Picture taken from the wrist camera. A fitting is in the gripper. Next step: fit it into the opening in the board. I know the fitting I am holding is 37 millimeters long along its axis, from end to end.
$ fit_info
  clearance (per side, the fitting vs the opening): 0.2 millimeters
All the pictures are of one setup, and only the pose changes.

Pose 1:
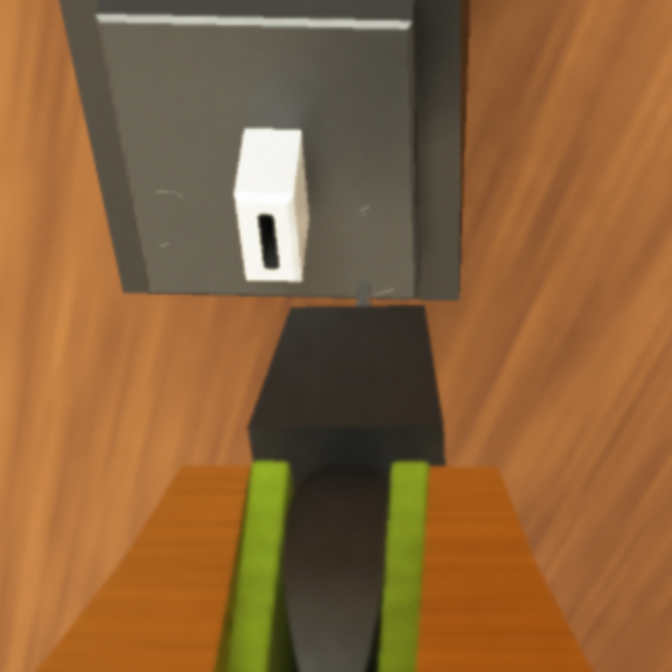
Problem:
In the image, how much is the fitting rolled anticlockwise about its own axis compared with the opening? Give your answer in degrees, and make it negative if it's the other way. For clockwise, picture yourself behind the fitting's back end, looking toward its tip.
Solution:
2

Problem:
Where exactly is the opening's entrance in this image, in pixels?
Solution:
(268, 242)

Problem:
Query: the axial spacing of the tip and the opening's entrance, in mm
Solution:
0.4 mm

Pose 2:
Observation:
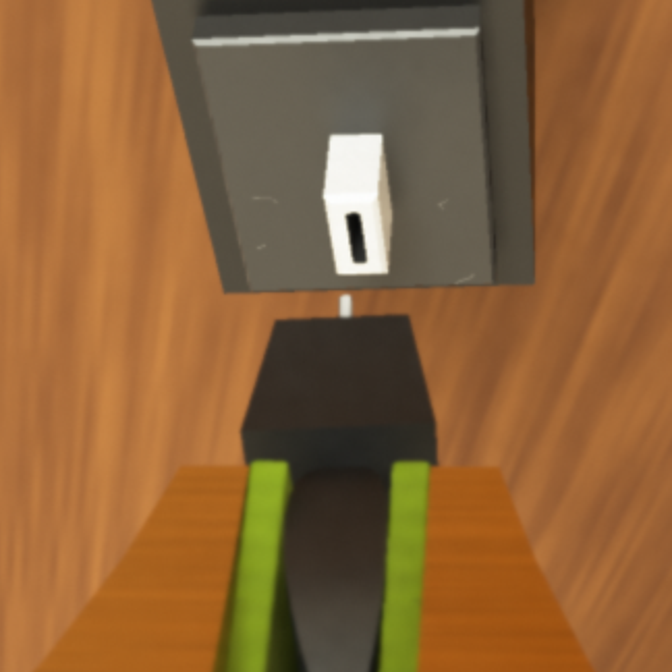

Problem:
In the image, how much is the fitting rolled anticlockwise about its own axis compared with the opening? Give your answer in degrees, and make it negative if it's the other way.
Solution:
-3

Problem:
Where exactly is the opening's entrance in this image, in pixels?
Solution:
(356, 238)

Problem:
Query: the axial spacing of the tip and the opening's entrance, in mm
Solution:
8.4 mm

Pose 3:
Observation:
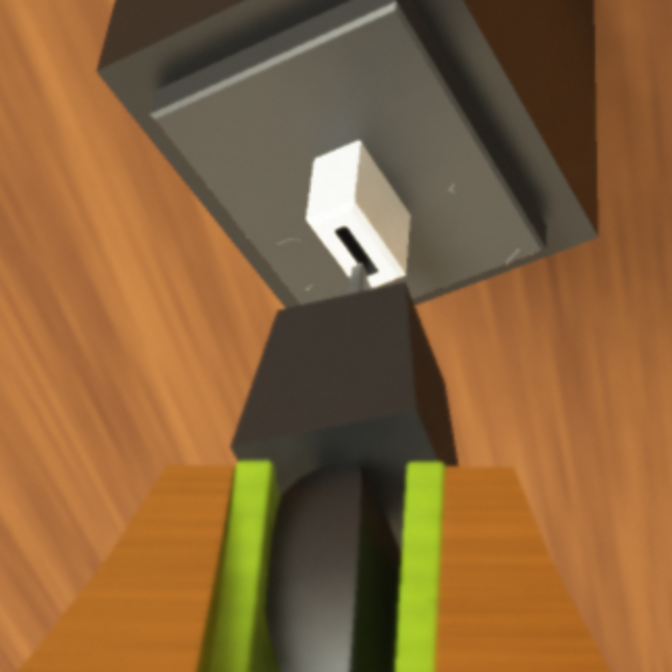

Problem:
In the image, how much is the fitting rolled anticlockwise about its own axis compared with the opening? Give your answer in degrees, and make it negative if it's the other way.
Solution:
-12

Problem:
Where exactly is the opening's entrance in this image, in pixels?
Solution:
(356, 251)

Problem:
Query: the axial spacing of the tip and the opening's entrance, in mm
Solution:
4.9 mm

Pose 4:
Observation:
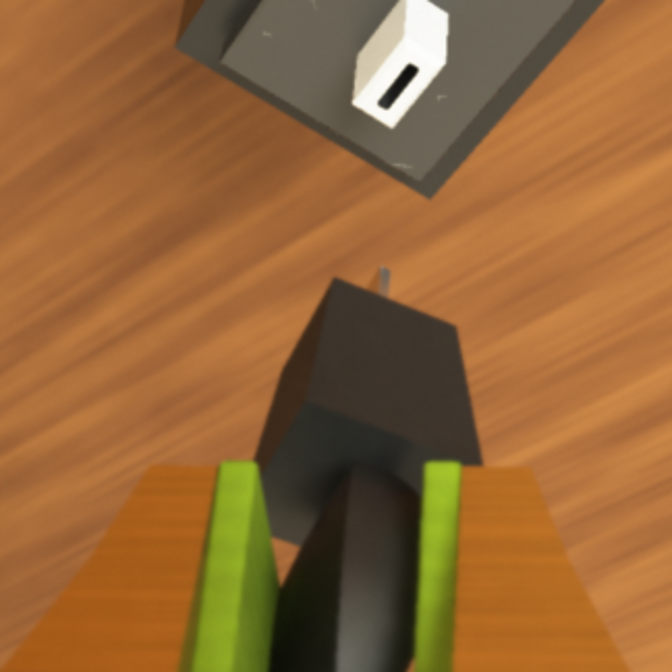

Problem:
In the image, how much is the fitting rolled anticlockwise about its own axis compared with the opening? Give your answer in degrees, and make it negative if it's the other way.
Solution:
9

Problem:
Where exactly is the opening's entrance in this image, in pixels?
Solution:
(398, 86)

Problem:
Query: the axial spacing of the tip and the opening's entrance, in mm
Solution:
24.5 mm
